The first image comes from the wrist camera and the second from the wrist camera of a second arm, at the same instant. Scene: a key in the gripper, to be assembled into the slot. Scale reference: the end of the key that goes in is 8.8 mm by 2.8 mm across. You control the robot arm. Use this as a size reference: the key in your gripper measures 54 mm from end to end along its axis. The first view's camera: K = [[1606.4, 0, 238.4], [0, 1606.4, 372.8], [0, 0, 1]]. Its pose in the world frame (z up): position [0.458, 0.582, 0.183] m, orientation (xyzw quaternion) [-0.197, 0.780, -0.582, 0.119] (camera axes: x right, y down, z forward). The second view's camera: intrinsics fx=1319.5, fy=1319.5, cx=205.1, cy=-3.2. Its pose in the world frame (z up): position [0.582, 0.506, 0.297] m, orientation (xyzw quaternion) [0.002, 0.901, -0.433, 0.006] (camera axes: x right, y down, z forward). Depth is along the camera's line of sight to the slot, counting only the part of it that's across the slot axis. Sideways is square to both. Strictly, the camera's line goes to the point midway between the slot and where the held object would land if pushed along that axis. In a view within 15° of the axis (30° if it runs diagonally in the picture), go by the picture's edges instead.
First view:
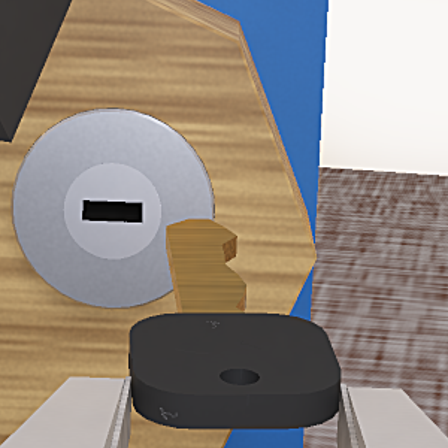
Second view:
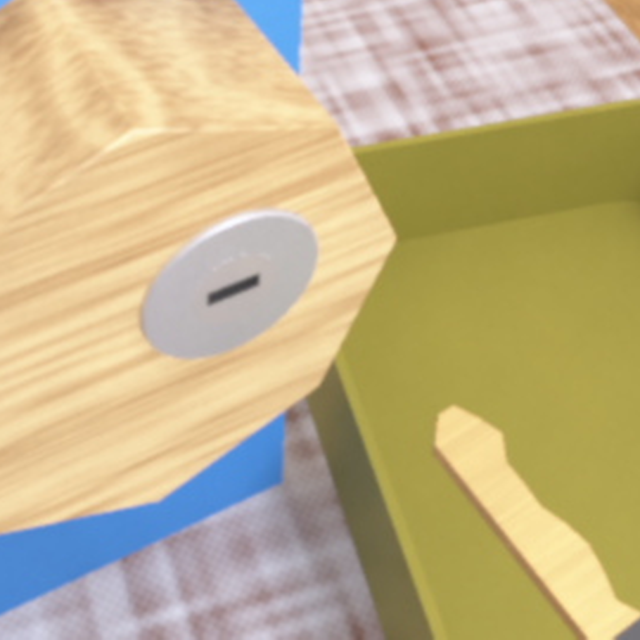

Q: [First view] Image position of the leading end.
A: (198, 228)

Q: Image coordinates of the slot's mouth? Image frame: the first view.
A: (112, 211)

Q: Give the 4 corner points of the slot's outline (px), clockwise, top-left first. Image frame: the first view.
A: (82, 200), (143, 202), (142, 222), (82, 220)

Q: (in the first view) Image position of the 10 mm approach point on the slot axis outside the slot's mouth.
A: (107, 225)

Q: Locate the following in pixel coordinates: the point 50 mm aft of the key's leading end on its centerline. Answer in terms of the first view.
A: (238, 392)

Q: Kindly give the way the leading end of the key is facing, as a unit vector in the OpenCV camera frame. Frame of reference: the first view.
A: [-0.10, -0.41, 0.91]

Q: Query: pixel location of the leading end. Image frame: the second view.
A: (444, 415)

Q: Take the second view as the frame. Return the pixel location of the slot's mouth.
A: (233, 289)

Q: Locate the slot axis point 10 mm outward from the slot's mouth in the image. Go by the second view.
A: (264, 337)

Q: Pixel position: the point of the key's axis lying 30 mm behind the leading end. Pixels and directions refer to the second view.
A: (601, 609)

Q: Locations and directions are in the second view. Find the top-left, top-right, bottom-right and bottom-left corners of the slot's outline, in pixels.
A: (207, 293), (259, 272), (259, 285), (207, 306)

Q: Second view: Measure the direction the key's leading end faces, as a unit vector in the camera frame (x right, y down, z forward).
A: [-0.54, -0.61, 0.58]

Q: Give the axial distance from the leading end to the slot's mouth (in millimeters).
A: 36 mm

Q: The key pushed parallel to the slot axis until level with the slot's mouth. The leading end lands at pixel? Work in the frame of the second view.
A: (311, 234)

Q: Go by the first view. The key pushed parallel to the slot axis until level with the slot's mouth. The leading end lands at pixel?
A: (204, 179)

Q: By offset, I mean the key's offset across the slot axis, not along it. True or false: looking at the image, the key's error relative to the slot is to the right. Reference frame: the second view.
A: True

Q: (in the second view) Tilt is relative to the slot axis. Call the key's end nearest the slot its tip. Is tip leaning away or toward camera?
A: toward

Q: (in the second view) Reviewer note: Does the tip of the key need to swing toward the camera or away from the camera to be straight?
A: The tip needs to swing 9° away from the camera.

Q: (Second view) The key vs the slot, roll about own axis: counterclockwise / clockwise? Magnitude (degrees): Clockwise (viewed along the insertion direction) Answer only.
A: 0°

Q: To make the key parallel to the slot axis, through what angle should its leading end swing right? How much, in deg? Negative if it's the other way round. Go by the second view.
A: 3

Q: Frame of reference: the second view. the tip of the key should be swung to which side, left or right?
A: right

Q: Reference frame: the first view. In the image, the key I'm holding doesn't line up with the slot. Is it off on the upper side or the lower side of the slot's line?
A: upper

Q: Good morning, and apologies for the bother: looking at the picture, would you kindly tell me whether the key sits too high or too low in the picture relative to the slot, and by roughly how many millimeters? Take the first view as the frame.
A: Too high, by 5 mm

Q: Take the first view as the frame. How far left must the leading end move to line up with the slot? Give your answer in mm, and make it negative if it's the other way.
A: 14

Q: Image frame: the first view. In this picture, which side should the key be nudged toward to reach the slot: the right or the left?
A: It should be nudged toward the left.

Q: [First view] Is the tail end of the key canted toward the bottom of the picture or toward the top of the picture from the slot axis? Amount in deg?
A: down, 7°
